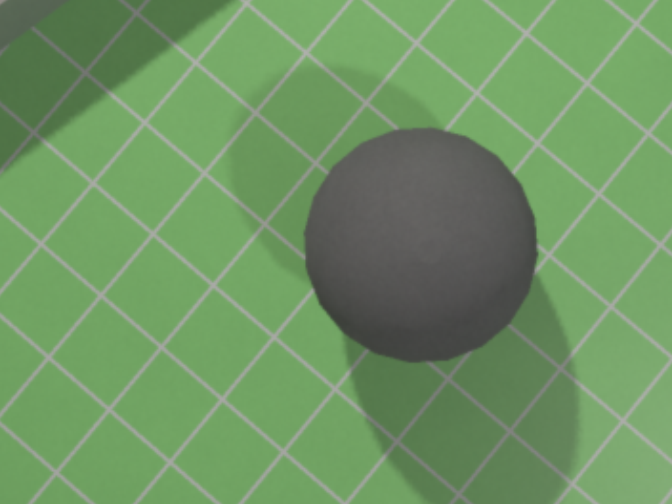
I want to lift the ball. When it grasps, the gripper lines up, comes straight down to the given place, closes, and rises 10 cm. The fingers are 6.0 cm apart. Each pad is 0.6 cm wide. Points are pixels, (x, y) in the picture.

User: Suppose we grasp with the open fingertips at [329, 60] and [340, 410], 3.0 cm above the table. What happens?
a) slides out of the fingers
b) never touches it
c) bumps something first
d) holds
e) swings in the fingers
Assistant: a
